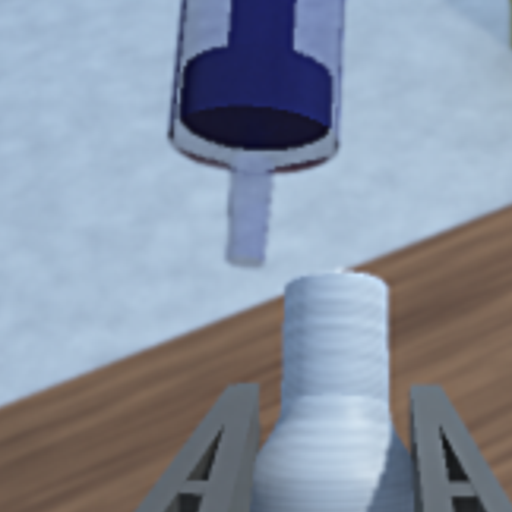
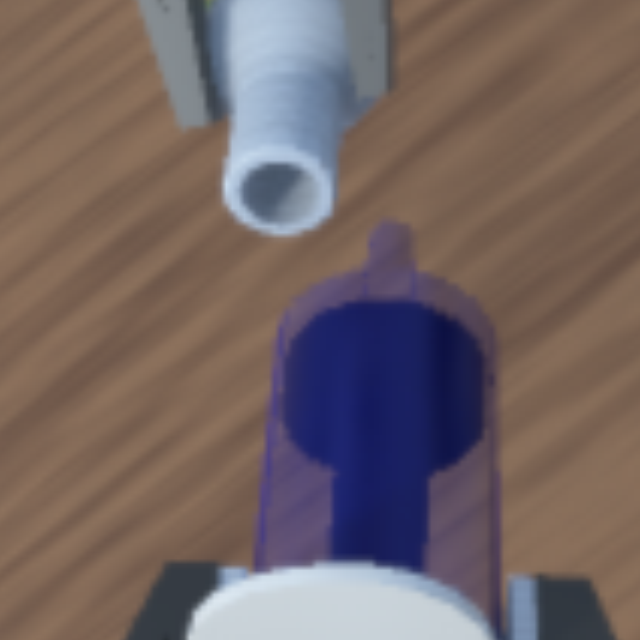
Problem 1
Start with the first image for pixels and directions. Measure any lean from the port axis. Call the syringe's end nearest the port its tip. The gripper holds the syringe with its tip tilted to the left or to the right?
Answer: The tip is tilted to the left.
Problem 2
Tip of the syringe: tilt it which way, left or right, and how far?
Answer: 1.7° to the right
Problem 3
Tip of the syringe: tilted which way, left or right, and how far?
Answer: 1.7° to the left
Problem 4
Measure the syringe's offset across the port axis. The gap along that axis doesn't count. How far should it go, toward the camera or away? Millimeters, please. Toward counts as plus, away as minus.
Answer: +5 mm
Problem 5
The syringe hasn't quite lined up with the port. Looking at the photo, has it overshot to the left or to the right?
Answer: It has overshot to the left.
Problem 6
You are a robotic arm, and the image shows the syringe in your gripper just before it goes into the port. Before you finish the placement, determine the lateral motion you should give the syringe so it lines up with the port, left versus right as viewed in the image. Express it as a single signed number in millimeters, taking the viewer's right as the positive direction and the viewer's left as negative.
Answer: +11 mm
